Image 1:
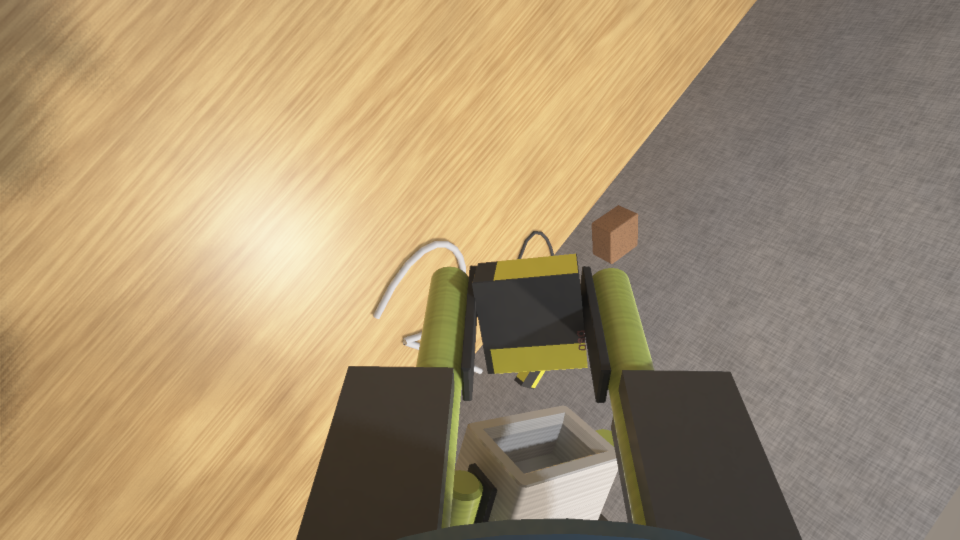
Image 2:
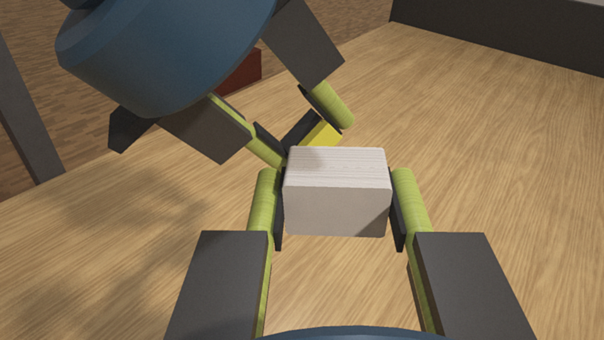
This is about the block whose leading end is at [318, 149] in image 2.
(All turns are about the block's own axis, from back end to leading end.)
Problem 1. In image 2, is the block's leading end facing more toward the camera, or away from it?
Toward
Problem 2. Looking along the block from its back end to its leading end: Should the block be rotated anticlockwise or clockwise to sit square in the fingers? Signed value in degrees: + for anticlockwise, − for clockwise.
4.3
